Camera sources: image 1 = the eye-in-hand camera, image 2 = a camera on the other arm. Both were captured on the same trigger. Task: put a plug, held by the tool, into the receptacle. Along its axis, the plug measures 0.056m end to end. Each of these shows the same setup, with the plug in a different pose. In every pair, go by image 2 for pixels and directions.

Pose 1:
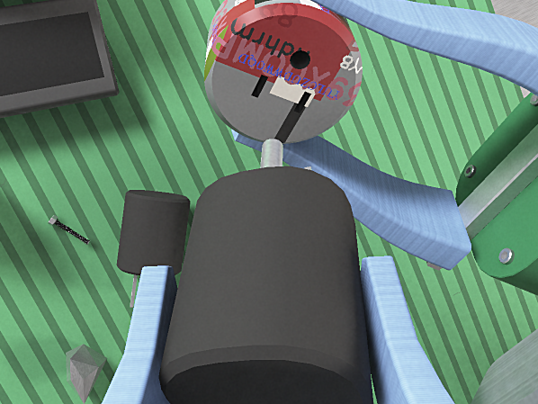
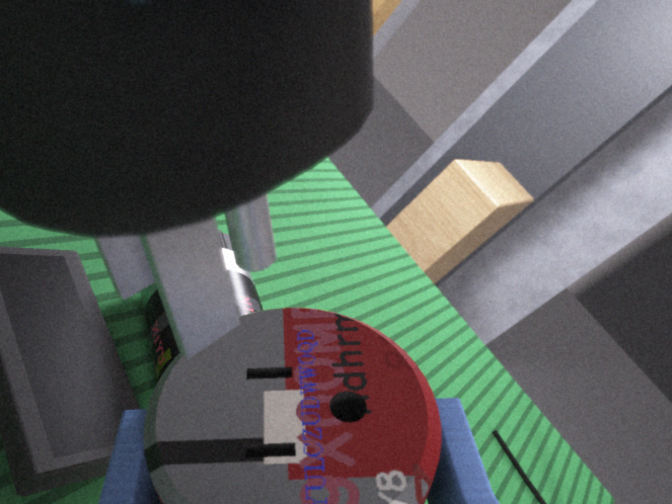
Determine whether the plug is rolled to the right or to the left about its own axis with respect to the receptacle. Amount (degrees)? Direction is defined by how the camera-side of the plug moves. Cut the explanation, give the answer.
40 deg right

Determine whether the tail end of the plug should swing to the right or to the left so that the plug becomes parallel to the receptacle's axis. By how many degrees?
4 deg right

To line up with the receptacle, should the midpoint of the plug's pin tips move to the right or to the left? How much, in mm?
9.9 mm right

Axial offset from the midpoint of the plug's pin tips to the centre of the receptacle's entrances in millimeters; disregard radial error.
24.1 mm

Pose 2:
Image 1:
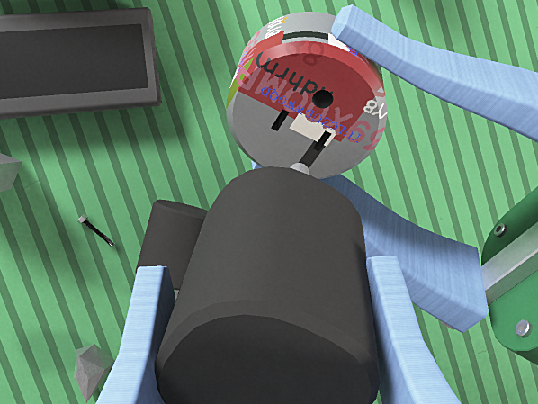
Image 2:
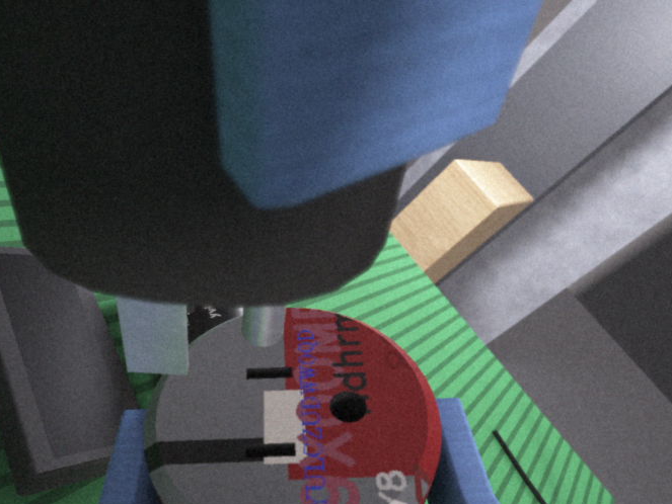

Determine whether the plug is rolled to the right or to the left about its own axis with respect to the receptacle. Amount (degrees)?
2 deg left

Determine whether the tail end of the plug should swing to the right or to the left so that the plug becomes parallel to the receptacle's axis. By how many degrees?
7 deg left

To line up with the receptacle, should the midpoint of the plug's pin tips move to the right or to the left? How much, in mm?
11.0 mm right

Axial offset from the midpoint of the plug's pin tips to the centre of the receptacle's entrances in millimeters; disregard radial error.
17.3 mm
